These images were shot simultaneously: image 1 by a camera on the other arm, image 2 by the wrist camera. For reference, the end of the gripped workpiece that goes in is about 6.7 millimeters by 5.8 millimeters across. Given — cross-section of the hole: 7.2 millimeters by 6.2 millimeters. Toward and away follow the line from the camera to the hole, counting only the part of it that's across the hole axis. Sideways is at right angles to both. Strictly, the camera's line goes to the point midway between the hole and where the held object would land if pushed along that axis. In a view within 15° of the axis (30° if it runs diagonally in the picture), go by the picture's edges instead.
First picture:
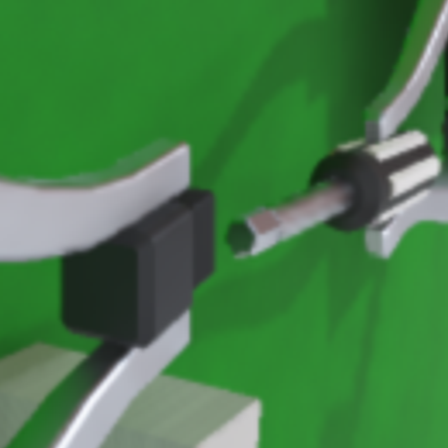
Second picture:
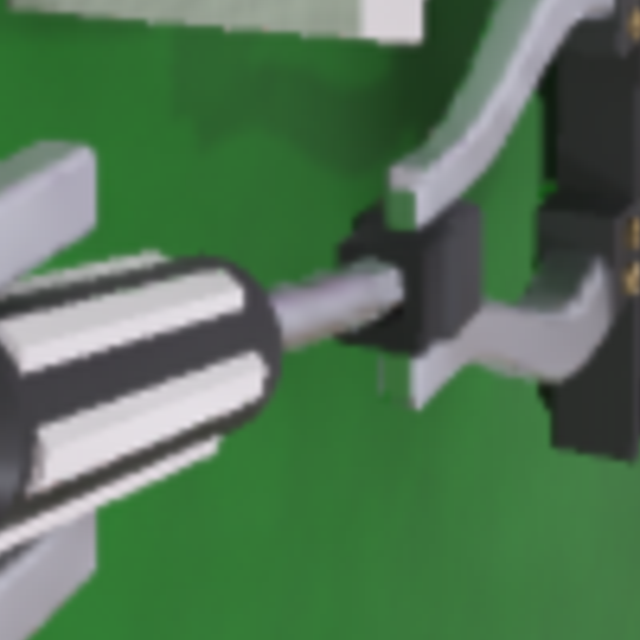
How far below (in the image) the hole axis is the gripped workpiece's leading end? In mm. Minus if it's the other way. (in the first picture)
7
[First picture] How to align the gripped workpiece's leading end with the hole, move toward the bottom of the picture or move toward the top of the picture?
Up
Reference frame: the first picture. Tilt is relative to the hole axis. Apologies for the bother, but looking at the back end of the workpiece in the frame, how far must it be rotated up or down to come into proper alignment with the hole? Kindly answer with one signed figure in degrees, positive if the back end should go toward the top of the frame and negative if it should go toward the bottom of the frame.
+7.4°
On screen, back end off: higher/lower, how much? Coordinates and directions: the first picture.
Lower, 7.4°
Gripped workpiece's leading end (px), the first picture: (240, 237)
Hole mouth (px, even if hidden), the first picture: (181, 226)
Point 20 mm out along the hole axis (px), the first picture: (234, 186)
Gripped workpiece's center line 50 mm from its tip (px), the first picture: (337, 194)
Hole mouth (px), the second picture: (378, 299)
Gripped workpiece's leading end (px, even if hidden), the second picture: (378, 286)
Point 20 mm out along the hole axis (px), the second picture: (324, 346)
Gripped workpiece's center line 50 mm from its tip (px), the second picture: (220, 338)
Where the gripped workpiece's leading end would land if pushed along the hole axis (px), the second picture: (412, 258)
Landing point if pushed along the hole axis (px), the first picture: (205, 268)
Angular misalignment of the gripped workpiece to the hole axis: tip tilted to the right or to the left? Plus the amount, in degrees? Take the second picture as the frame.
Left, 0.5 degrees
